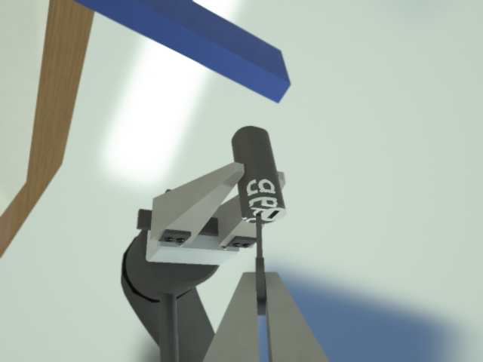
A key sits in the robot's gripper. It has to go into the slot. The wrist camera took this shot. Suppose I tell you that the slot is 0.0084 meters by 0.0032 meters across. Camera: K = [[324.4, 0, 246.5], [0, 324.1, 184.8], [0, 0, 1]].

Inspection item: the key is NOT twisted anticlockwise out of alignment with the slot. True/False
False
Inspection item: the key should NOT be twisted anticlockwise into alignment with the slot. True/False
True
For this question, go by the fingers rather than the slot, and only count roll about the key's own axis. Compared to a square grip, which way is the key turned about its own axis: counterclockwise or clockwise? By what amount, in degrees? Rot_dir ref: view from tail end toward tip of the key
Hard to tell from this view: somewhere between 2.0 deg clockwise and 28.0 deg counterclockwise. A closer look or another angle would help.
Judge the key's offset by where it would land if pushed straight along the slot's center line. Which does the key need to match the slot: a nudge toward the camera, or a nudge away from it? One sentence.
It needs a nudge away from the camera.
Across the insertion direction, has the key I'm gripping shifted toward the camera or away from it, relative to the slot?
It has shifted toward the camera.
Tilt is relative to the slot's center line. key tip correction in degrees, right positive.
-7.1
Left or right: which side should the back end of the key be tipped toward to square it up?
Right
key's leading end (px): [258, 214]
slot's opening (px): [273, 214]
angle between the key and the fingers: 25.3 deg
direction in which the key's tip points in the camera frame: [0.00, -0.82, 0.57]
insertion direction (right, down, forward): [-0.13, -0.83, 0.55]
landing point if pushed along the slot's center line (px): [257, 210]
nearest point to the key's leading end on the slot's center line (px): [274, 218]
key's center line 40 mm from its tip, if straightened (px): [272, 297]
